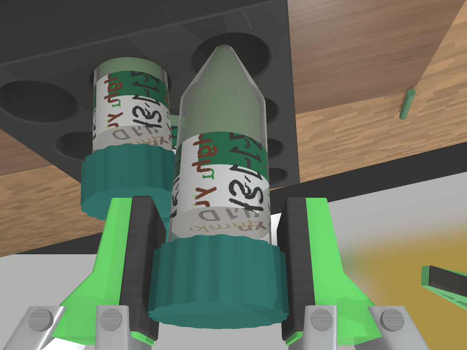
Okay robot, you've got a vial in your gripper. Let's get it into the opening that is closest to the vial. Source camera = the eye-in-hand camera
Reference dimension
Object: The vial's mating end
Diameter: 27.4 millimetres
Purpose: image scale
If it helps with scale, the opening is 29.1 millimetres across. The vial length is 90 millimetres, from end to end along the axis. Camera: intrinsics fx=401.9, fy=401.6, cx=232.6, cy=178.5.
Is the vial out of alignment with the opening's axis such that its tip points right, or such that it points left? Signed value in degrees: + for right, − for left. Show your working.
Tip at (224, 52)
50 mm back along its center line: (221, 175)
If it were straight, that would be at (242, 182)
The difference has a component of 19.6 px left
At about 3.36 px/mm, that's 19.6 / 3.36 = 5.8 mm
Its tail end leans asin(5.8 / 50) = 7° that way, so its tip points right
=> 7
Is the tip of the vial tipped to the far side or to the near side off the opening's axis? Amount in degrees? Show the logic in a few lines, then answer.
If it were straight, the vial would be seen about 50° from end-on
It's seen about 43° from end-on
Its tail end leans 50 - 43 = 7° to the near side, so its tip points to the far side
=> 7 degrees to the far side
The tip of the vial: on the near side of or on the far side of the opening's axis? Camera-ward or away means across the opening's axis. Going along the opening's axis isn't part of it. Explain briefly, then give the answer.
Tip at (224, 52), opening at (230, 62)
Gap along the axis ≈ 1.6 mm
Pushed straight in, it lands at (223, 48)
Its miss has a component of 14.9 px to the near side
Scale that way ≈ 1.85 px/mm
Offset = 14.9 / 1.85 = 8.1 mm
=> near side
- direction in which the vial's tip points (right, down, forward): [0.01, -0.87, 0.49]
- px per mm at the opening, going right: 2.7
